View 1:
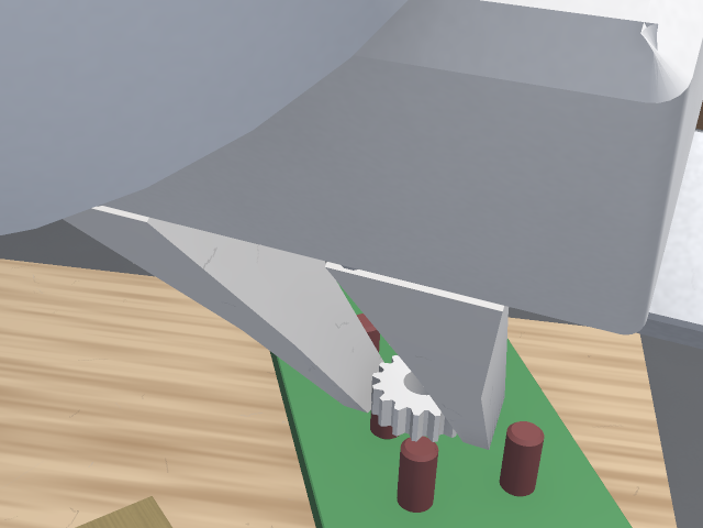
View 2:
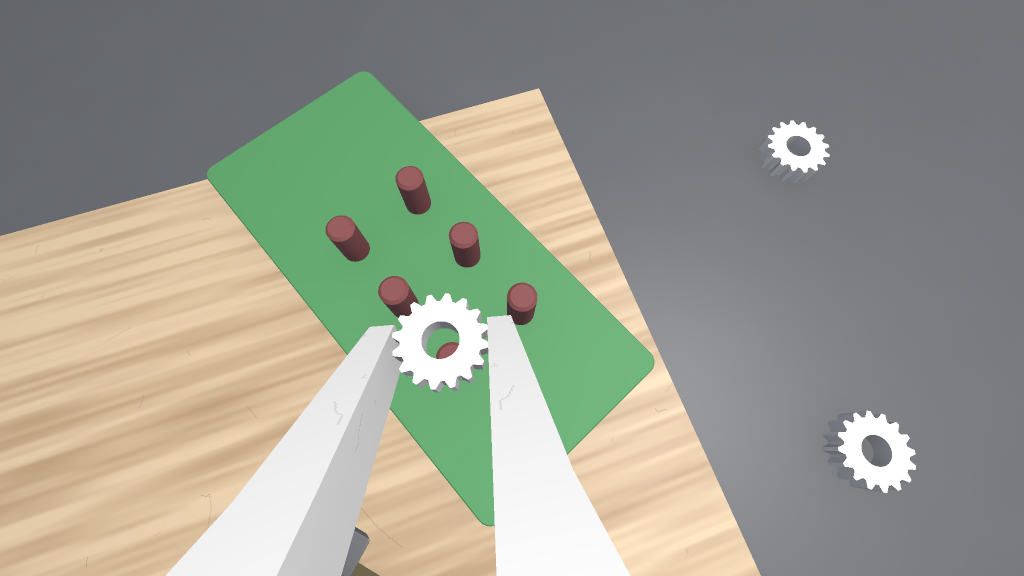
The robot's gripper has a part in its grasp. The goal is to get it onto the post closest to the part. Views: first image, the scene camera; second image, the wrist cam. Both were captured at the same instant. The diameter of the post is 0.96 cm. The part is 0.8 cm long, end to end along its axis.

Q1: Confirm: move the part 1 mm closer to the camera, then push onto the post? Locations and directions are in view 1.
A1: Yes. It's already straight, so go ahead.
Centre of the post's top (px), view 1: (419, 445)
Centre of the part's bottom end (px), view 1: (421, 407)
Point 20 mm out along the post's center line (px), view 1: (425, 381)
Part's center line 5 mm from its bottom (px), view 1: (423, 391)
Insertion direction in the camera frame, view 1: [-0.03, 0.86, 0.50]
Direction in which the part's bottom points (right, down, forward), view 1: [-0.03, 0.86, 0.50]
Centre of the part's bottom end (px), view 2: (444, 345)
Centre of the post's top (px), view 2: (451, 357)
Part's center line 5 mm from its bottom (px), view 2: (441, 342)
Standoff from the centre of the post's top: 11 mm
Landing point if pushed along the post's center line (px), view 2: (449, 353)
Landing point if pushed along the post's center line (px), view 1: (418, 441)
